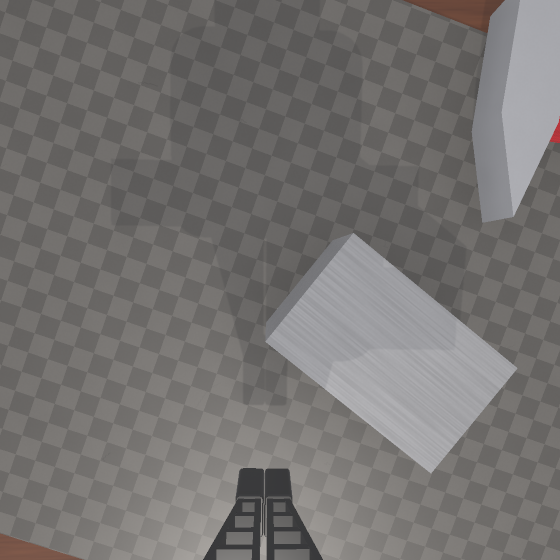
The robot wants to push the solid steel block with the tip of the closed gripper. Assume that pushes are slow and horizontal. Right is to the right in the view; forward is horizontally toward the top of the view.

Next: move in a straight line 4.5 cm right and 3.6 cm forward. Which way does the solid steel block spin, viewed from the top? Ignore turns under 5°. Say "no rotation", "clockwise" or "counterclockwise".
counterclockwise
